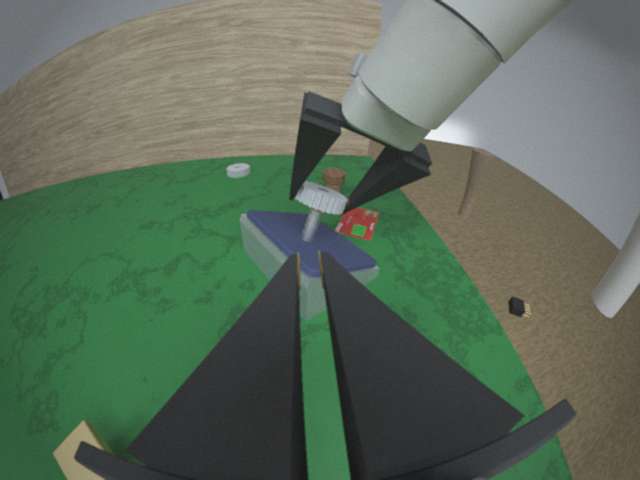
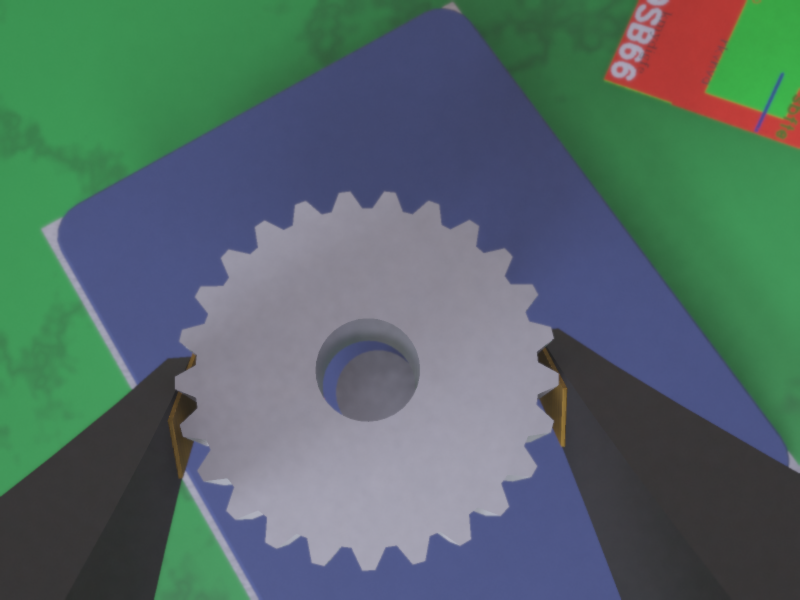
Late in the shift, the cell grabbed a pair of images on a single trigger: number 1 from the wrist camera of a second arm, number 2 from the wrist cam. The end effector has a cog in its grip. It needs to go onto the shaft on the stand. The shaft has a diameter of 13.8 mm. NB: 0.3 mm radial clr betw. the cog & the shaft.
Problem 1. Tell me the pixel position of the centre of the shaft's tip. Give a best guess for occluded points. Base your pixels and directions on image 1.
(317, 209)
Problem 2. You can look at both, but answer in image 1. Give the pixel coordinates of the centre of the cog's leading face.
(318, 203)
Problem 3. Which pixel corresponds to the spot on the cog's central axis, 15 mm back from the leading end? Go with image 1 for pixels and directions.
(323, 190)
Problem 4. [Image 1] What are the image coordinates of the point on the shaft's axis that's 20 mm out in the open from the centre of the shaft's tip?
(324, 192)
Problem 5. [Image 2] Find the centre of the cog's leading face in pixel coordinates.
(369, 385)
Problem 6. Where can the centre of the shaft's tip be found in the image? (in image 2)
(378, 391)
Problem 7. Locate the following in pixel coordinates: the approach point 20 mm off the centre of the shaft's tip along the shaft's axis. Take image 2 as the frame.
(378, 370)
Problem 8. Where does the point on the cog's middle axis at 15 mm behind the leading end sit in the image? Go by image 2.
(367, 369)
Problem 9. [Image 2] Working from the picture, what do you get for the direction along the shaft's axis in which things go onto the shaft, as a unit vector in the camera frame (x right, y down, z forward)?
[-0.03, 0.25, 0.97]
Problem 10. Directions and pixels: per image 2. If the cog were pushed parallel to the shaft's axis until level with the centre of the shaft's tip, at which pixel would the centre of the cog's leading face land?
(369, 392)
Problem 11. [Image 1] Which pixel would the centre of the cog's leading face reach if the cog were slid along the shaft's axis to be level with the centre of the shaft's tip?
(316, 209)
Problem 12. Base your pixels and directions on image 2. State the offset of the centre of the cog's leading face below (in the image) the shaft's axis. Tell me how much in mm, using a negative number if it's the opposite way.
0.1
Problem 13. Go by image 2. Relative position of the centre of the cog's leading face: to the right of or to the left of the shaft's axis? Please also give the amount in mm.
Left, 1.4 mm
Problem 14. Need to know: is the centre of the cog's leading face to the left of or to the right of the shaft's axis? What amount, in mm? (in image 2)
Left, 1.4 mm
